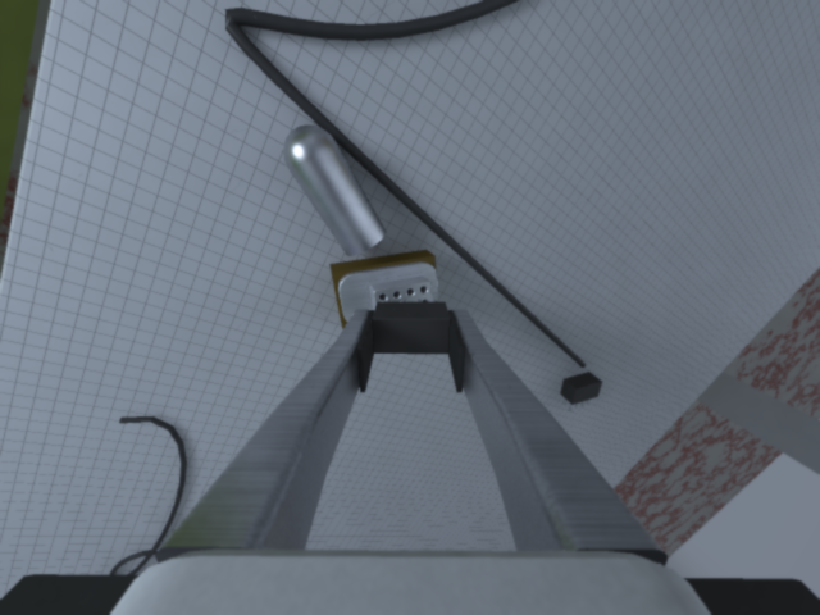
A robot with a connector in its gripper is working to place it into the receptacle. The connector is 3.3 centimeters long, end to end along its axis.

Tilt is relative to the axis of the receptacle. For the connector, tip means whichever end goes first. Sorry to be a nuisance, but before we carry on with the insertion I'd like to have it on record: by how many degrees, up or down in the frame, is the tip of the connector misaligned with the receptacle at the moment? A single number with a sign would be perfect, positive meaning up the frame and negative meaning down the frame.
+3°

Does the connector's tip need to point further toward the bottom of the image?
Yes

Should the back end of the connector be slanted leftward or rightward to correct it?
It should be slanted rightward.

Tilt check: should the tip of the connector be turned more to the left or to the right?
left

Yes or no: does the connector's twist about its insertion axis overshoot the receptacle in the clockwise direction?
Yes

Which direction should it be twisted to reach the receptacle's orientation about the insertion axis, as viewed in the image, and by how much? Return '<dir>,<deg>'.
counterclockwise,6

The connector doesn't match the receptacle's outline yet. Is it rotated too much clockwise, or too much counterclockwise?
It's rotated too much clockwise.

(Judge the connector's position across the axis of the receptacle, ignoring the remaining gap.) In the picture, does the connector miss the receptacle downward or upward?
It misses downward in the picture.

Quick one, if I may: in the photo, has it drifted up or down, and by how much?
Down, 1.3 mm

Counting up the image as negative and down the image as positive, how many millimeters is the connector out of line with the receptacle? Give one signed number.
+1.3 mm
